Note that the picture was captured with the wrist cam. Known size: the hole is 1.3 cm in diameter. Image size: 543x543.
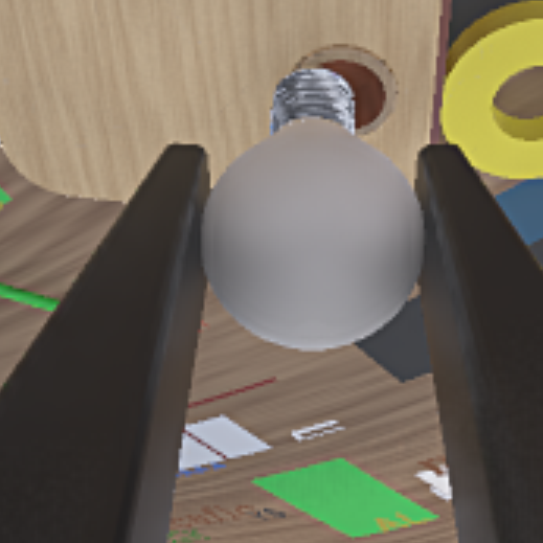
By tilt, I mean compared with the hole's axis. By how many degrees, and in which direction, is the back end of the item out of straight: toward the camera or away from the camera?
4.1°, away from the camera
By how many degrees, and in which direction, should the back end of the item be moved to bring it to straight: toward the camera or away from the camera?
4.1°, toward the camera
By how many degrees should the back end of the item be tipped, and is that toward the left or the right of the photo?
5.0°, toward the left.
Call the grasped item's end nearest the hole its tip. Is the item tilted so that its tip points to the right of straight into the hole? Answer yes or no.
no
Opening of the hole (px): (342, 96)
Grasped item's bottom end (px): (312, 96)
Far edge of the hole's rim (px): (337, 130)
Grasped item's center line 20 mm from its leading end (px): (312, 194)
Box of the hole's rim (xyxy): [299, 60, 385, 130]
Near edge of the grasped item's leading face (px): (315, 66)
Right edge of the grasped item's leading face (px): (351, 98)
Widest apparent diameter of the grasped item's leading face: 77 px
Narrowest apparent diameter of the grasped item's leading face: 59 px
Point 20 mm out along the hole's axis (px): (334, 185)
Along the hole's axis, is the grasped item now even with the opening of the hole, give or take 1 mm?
Yes
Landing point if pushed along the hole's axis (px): (313, 93)
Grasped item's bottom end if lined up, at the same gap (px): (342, 99)
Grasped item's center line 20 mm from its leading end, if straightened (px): (299, 185)
